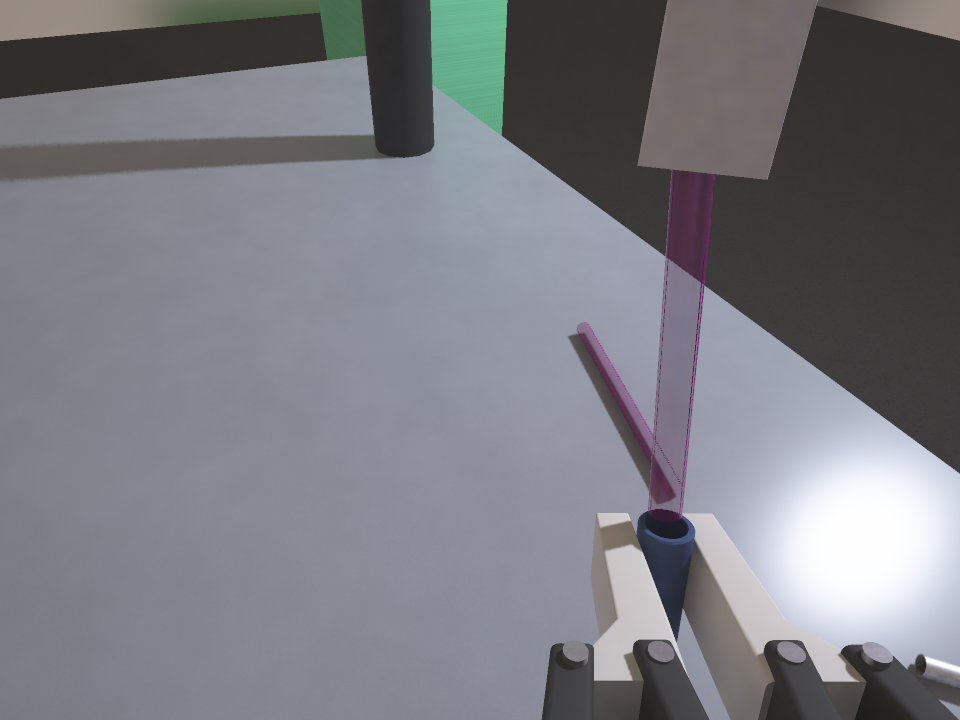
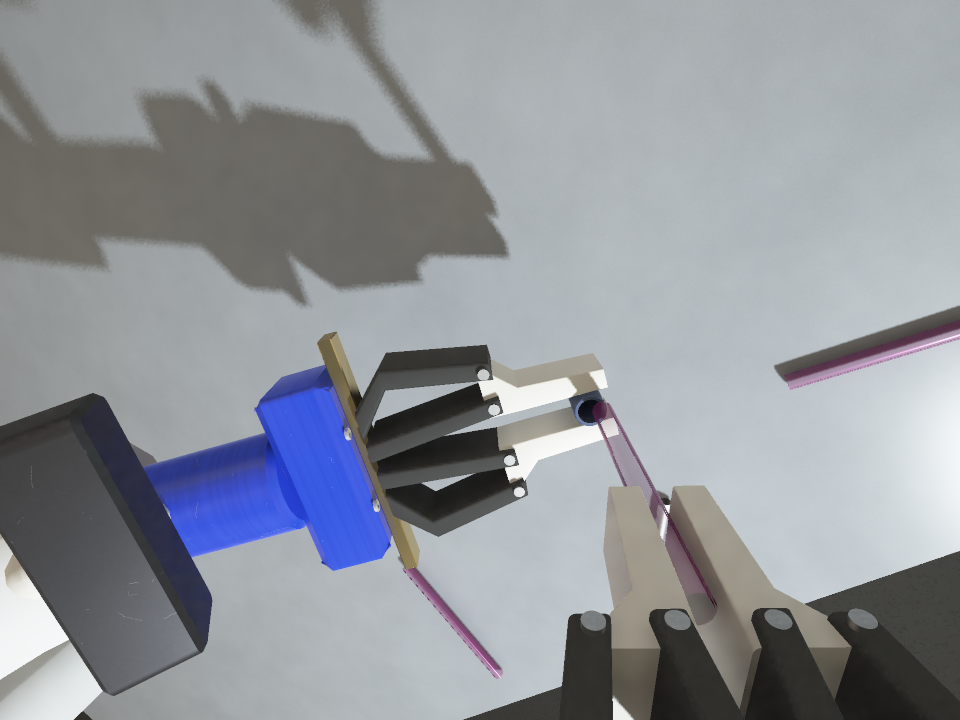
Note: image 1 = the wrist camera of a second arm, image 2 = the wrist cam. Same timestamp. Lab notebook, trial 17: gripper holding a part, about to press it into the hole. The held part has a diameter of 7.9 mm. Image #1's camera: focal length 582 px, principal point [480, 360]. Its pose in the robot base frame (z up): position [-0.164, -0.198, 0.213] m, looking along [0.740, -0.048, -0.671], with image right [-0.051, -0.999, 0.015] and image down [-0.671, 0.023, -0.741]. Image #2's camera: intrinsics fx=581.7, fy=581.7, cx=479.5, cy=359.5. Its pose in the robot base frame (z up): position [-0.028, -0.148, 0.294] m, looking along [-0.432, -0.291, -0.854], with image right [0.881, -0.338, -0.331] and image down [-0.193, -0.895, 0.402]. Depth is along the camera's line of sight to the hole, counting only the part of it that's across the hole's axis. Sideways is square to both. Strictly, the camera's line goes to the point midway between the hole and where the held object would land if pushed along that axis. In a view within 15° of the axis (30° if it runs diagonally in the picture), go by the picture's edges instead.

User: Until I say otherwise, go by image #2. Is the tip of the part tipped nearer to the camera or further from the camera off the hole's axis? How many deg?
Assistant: further, 3°

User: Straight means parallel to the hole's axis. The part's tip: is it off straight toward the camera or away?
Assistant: Away, by 3°.

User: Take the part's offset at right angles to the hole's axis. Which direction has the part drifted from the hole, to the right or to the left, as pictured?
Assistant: It has drifted to the right.

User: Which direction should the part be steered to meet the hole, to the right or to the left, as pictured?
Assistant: It should be steered to the left.

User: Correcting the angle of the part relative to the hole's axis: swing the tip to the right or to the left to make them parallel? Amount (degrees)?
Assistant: 0°

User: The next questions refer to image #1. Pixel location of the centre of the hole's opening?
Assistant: [666, 524]

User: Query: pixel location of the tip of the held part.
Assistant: [664, 511]

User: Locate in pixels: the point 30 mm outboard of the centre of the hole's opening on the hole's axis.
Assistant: [683, 410]

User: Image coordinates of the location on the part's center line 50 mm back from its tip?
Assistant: [681, 314]

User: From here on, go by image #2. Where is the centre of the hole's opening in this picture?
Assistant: [590, 411]

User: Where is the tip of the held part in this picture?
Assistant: [602, 410]

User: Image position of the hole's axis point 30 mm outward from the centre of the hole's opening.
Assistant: [605, 446]

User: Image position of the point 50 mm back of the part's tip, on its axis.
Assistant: [629, 468]

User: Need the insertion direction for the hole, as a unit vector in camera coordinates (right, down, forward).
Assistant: [0.01, -0.31, 0.95]

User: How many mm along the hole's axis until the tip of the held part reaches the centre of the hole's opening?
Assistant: 0.4 mm

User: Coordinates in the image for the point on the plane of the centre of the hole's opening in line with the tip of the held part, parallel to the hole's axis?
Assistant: [602, 410]

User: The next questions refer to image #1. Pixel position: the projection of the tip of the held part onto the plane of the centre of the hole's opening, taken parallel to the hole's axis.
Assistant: [664, 513]
